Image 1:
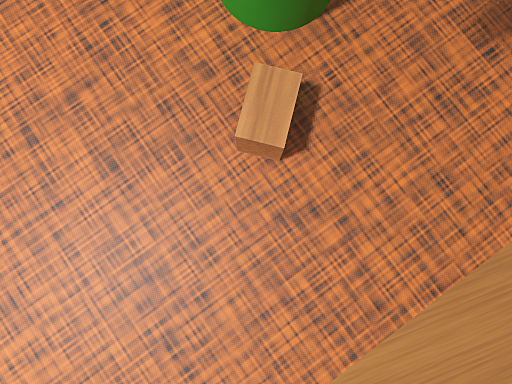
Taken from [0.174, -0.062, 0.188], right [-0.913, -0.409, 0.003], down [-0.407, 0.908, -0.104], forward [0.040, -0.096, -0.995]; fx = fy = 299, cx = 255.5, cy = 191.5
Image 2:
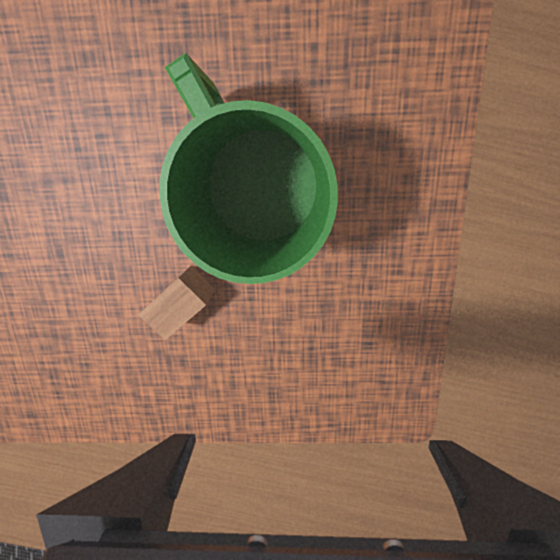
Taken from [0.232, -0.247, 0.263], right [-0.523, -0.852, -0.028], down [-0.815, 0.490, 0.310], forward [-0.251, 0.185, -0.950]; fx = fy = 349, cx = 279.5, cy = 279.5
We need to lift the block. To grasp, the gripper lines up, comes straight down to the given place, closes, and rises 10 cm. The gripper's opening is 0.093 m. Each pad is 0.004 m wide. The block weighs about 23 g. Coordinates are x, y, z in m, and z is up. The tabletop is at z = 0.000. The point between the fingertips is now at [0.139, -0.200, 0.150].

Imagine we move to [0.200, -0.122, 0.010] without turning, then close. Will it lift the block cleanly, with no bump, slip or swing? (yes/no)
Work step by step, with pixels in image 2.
Open fingertips: [115, 290] and [234, 292]
Their height above the table: 0.010 m
Way in: clear.
The fingers overlap it by 0.023 m from their tips.
Width at the pads: 0.035 m
Once gripped, the pads press on it about 10° from head-on.
Weight: about 23 g
Center of mass: [178, 301], 0.007 m horizontally from the middle of where it's gripped
The pads can hold that.
Answer: yes
